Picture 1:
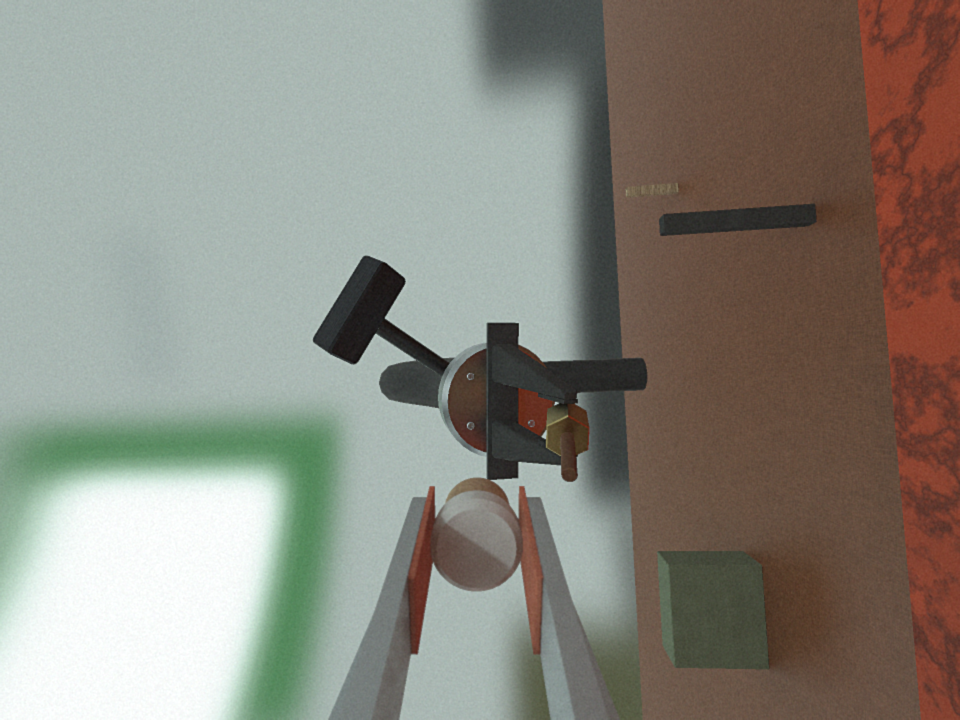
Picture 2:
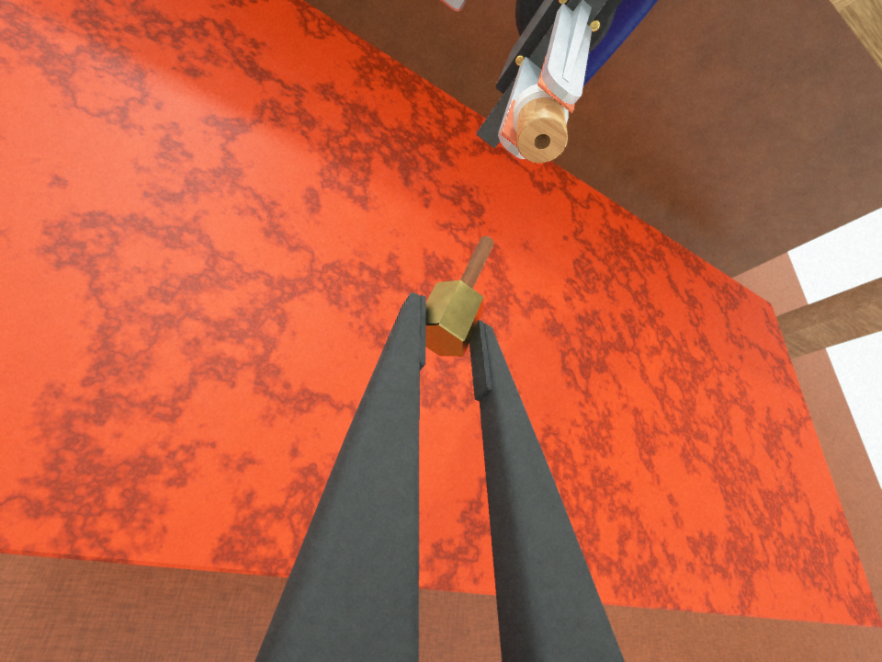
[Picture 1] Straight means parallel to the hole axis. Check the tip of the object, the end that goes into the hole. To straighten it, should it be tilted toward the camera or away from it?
Toward the camera
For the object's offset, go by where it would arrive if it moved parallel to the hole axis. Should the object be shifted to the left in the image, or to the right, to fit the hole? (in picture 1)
It should be shifted to the left.
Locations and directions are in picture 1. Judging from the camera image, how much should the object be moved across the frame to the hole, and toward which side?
31 mm toward the left
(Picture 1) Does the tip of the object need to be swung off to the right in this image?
Yes.
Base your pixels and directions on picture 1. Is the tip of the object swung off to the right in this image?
No.
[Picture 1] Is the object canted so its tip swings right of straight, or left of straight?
Left
